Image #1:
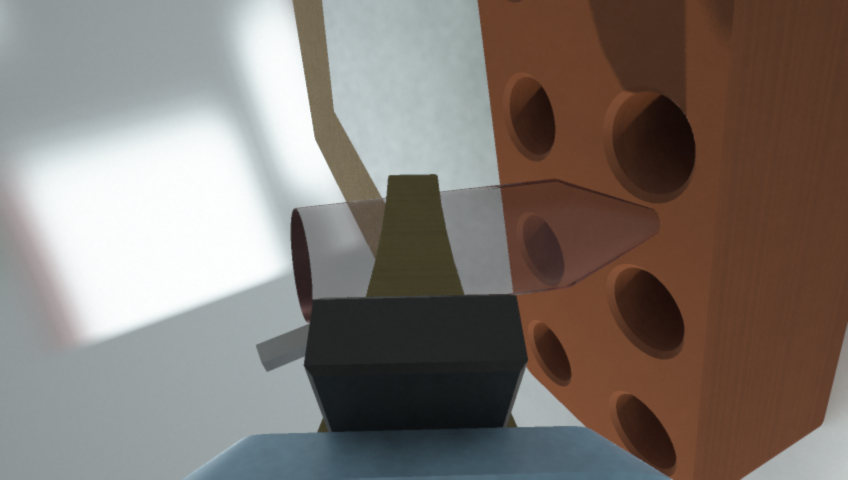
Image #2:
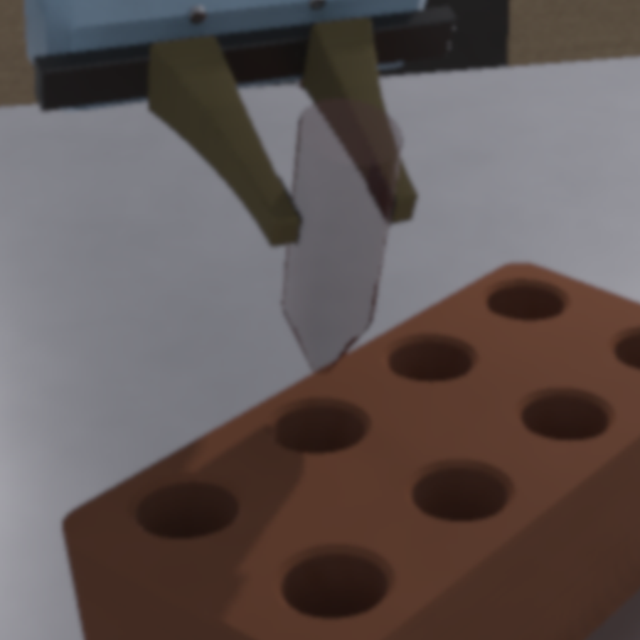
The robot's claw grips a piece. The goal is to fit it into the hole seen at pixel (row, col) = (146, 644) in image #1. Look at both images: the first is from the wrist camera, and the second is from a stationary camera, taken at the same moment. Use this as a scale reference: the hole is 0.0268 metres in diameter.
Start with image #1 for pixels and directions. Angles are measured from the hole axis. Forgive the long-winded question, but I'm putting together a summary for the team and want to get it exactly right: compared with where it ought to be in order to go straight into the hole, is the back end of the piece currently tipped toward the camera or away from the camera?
Away
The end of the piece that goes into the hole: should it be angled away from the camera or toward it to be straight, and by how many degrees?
Away from the camera, 10.7°
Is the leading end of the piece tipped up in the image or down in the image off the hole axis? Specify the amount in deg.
14.1° down
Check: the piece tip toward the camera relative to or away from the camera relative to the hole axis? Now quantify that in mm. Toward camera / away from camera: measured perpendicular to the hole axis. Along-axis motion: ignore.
2 mm toward
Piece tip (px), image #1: (652, 221)
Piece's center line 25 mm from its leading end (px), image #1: (552, 234)
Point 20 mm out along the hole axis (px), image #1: (581, 169)
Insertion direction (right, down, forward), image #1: [0.90, -0.33, 0.29]
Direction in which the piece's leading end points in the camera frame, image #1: [0.99, -0.12, 0.09]
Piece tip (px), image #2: (320, 365)
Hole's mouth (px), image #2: (318, 424)
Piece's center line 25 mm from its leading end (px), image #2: (328, 303)
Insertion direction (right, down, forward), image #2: [-0.07, 0.78, 0.62]
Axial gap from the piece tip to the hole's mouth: 9 mm
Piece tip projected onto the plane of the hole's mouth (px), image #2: (321, 392)
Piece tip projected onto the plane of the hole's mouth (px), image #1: (680, 210)
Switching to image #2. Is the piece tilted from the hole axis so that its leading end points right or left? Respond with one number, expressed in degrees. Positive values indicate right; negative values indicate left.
-7.2
